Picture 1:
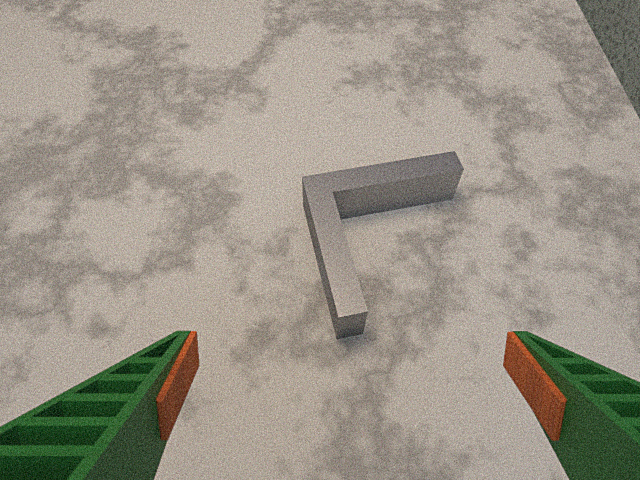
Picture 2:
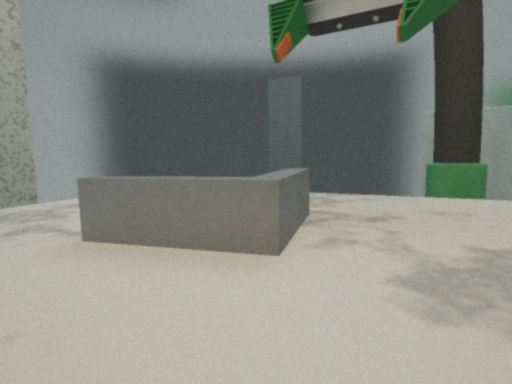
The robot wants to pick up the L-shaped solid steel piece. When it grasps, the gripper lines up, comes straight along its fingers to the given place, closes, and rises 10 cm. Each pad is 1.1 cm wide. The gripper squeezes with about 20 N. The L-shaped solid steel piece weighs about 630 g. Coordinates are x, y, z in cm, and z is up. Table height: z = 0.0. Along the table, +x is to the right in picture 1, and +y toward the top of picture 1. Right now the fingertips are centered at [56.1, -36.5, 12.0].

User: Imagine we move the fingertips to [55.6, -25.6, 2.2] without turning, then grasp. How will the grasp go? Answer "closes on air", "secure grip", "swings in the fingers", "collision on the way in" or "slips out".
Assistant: secure grip

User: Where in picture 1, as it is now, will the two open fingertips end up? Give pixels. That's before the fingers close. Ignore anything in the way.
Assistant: [250, 226] and [404, 226]

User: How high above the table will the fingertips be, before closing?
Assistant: 2.2 cm
